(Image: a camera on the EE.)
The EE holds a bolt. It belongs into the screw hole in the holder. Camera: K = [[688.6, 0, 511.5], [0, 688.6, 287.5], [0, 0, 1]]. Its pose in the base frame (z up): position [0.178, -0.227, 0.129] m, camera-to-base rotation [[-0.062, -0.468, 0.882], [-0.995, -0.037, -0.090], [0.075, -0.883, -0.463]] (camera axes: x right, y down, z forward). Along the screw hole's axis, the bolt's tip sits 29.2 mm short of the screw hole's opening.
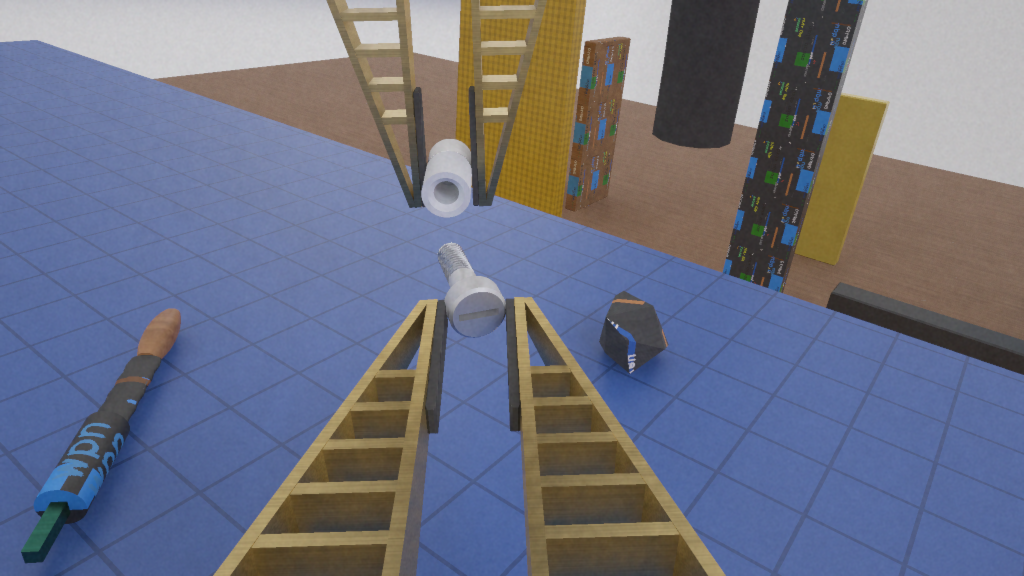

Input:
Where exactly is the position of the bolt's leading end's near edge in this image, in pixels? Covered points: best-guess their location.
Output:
[451, 242]
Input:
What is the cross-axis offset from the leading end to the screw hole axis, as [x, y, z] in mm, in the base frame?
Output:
[0.0, 2.5, 1.1]
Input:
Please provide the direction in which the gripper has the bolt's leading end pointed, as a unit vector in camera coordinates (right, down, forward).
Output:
[-0.29, -0.50, 0.81]
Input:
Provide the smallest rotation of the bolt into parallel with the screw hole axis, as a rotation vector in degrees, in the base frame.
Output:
[1, -1, -15]
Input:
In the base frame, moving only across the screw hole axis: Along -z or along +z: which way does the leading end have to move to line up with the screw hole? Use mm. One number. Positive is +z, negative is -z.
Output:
+1.1
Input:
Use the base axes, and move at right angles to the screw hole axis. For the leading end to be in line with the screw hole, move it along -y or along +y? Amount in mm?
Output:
+y, 2.5 mm
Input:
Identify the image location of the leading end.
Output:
[450, 254]
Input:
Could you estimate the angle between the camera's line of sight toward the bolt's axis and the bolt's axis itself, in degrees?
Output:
31 degrees
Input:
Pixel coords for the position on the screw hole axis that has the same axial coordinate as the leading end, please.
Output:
[439, 249]
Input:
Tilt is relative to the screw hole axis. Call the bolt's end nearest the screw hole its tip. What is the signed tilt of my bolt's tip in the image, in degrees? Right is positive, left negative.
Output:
-15°
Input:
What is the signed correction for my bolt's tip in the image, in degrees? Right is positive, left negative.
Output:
15°
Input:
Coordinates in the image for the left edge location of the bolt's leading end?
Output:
[437, 254]
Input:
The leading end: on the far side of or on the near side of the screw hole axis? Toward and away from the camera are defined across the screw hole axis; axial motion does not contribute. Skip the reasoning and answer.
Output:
far side
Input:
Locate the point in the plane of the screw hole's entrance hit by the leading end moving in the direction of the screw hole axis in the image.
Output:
[455, 199]
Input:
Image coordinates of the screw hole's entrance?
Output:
[446, 195]
